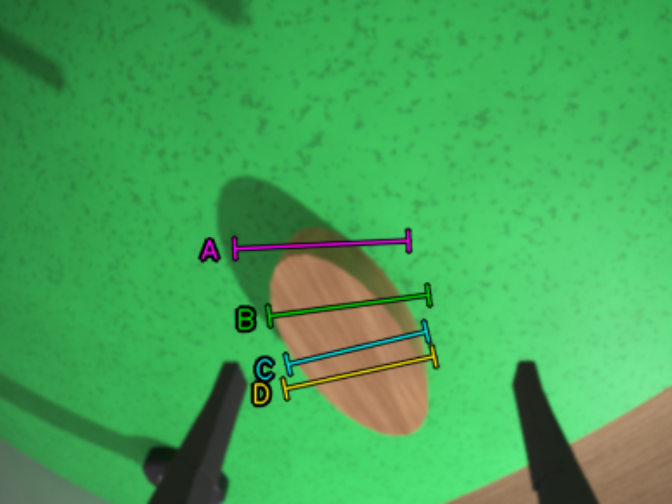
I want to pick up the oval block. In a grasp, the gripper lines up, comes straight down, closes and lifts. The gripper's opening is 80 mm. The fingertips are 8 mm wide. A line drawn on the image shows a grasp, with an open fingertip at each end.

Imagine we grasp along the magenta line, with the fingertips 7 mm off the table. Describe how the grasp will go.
It slips out as the fingers close.
